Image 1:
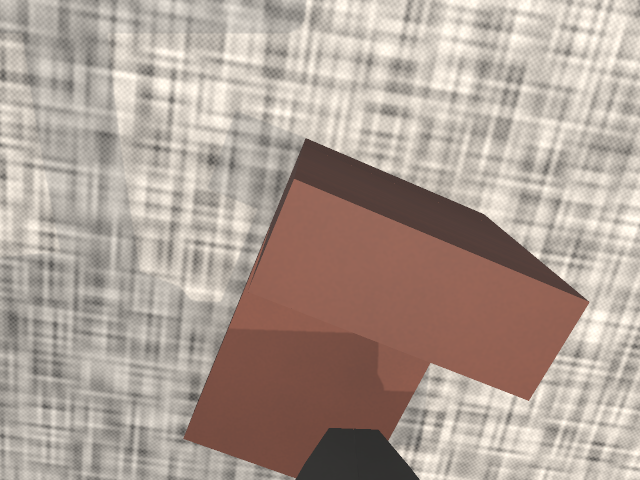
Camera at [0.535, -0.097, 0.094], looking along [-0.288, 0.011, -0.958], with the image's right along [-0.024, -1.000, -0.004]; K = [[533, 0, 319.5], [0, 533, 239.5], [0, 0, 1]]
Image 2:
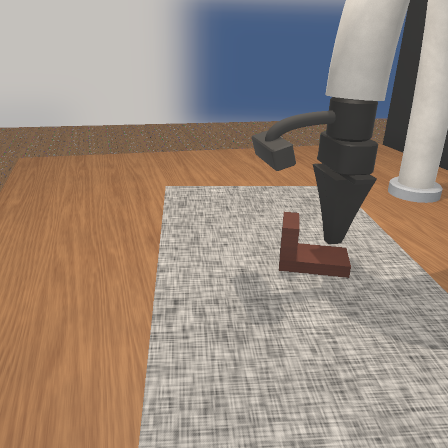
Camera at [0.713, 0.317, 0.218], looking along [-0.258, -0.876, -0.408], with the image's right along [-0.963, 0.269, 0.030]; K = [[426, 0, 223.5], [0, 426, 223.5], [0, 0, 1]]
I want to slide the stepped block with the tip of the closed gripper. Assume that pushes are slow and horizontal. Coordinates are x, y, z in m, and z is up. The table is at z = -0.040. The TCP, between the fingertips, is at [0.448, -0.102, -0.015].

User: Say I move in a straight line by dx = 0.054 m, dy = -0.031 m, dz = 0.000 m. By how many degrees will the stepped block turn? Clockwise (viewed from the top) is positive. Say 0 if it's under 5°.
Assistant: -21
